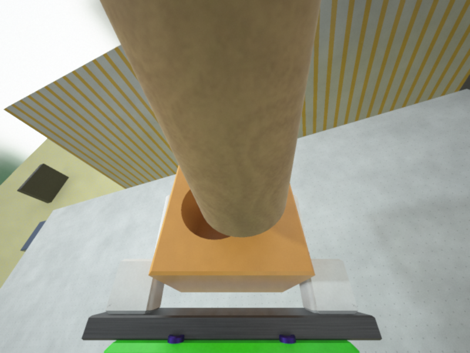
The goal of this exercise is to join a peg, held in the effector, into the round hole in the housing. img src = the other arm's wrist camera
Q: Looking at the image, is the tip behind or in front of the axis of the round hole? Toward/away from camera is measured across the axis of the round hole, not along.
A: In front
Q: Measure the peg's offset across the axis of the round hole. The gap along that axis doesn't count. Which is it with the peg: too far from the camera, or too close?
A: Too close to the camera, 5 mm.
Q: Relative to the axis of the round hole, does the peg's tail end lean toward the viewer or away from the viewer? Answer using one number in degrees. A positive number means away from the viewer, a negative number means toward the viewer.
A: 4
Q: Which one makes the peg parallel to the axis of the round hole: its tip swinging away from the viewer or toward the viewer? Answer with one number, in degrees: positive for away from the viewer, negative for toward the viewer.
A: 4
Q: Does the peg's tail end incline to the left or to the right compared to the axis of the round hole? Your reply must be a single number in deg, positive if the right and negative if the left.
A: -7
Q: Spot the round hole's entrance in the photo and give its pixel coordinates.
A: (216, 204)
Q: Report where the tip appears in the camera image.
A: (242, 199)
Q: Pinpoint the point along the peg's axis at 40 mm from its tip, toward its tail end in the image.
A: (222, 61)
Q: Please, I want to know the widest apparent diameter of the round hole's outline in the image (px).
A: 71 px
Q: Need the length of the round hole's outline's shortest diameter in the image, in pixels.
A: 62 px
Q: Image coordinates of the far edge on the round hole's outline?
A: (217, 177)
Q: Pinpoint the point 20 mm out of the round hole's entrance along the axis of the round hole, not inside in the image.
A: (212, 171)
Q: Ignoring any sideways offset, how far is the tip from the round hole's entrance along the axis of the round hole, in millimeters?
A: 11 mm
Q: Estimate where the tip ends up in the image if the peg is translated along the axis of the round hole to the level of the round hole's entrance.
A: (241, 214)
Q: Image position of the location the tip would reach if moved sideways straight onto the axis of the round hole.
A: (214, 189)
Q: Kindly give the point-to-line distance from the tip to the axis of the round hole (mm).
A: 11 mm
